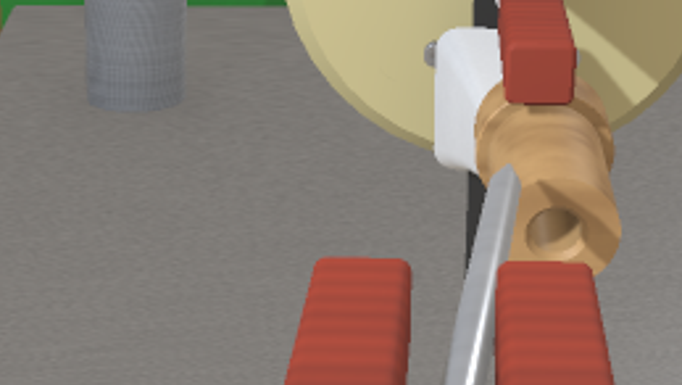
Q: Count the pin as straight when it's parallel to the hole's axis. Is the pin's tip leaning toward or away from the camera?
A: It's leaning away from the camera.

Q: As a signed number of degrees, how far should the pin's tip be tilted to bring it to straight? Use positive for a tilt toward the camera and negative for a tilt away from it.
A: +5°

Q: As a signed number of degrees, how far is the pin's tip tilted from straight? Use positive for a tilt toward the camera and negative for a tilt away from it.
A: -5°

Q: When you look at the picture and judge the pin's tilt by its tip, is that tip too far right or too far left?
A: The tip is too far right.

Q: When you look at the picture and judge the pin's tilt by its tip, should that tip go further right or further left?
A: The tip should go further left.

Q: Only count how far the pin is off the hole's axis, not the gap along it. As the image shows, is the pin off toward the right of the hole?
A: No

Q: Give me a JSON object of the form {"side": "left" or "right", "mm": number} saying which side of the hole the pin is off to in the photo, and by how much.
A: {"side": "left", "mm": 3.9}

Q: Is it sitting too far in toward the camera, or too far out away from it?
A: Too far in toward the camera

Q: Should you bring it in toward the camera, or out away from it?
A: Out away from it
